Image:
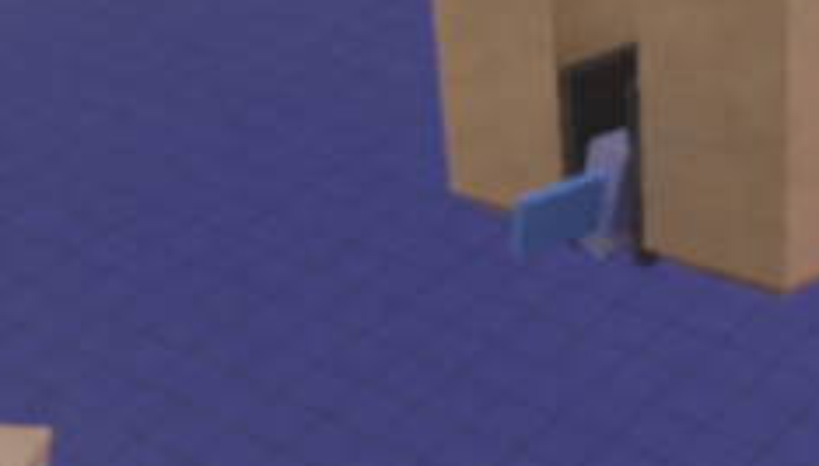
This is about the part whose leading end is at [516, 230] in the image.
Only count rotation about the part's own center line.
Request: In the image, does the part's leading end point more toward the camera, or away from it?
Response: toward

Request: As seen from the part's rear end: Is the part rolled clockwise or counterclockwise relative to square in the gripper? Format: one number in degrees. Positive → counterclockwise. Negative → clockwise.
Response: 16
